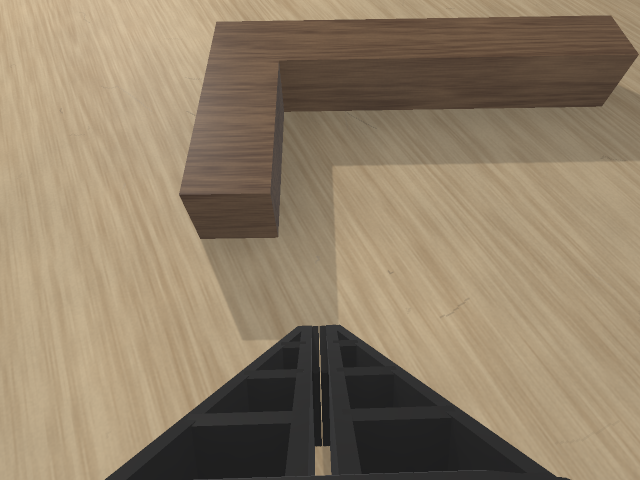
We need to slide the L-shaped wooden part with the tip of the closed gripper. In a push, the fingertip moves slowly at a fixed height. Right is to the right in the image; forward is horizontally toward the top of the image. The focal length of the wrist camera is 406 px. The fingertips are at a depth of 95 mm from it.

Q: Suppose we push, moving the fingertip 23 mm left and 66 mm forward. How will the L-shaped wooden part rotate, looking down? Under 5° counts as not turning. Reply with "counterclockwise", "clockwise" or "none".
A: clockwise
